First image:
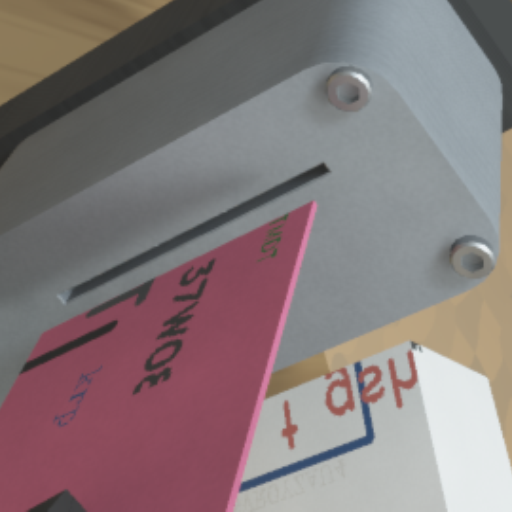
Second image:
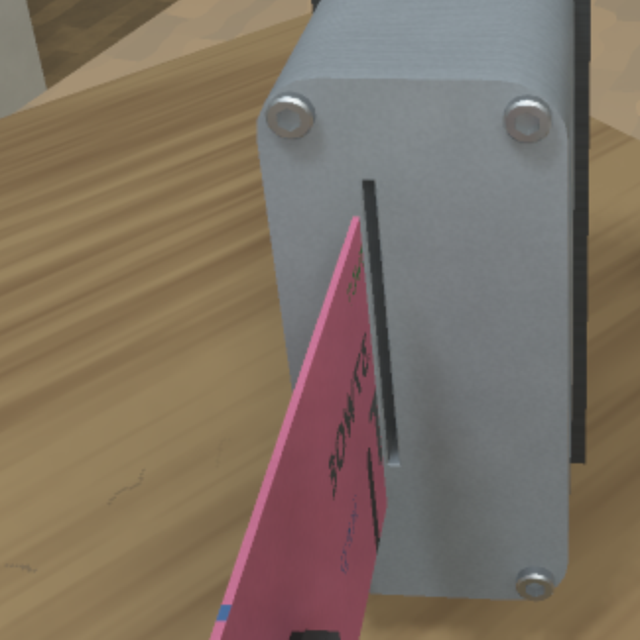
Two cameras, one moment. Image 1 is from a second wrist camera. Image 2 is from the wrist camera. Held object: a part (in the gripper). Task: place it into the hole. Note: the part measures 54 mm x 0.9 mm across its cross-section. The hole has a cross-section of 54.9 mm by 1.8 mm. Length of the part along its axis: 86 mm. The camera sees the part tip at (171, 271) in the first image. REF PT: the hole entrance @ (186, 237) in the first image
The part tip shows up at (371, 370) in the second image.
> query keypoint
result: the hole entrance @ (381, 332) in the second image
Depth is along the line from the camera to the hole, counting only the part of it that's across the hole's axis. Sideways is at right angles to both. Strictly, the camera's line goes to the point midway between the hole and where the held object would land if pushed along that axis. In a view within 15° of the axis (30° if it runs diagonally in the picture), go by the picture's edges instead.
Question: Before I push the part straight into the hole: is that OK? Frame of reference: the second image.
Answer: Yes. It's lined up and straight, so push it straight in.
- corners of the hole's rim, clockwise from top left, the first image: (61, 294), (319, 165), (326, 174), (67, 302)
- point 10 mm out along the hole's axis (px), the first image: (167, 278)
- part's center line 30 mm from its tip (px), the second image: (327, 541)
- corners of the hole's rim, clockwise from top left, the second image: (361, 184), (374, 184), (398, 462), (388, 461)
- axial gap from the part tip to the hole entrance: 9 mm
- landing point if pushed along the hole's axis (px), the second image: (381, 331)
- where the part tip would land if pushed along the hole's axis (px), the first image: (187, 237)
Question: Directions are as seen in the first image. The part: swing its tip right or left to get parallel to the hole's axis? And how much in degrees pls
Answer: 0°
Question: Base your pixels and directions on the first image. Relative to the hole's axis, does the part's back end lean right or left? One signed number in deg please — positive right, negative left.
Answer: 0
